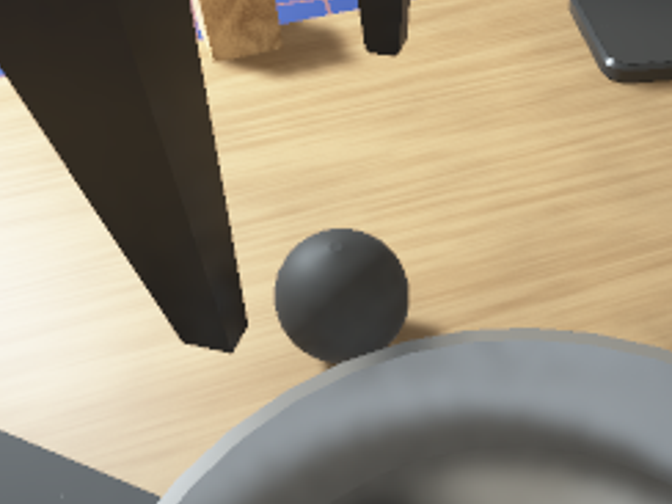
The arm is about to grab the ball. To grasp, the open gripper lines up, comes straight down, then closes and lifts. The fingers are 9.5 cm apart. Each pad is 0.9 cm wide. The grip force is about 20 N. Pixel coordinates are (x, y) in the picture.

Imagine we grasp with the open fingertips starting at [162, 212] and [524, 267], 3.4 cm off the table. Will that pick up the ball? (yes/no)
no
